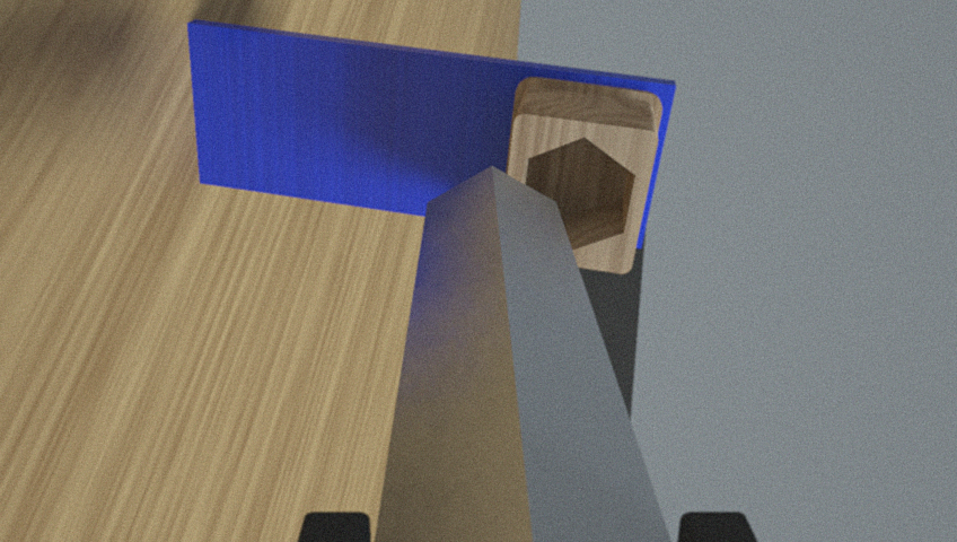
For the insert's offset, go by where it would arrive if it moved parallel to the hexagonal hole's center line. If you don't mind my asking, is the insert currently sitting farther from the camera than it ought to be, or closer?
closer

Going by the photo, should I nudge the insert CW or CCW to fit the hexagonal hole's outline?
Nudge it 6° CW.

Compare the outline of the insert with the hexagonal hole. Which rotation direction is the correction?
Clockwise

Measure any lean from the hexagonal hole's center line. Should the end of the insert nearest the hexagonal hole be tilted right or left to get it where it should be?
right

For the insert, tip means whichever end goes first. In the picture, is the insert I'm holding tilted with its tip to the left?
Yes

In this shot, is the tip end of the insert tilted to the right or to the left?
It's tilted to the left.

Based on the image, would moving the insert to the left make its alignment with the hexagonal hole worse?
Yes

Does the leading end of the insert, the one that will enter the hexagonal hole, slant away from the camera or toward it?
away

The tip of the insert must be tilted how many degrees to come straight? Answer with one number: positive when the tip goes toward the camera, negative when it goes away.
+7°
